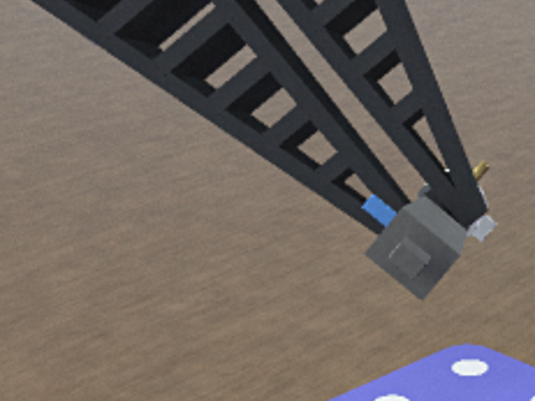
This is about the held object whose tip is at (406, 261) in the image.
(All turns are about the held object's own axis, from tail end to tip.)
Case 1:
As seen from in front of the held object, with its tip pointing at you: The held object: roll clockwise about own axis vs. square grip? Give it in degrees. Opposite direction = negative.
-11
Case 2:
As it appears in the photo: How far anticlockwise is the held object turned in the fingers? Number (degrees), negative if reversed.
11
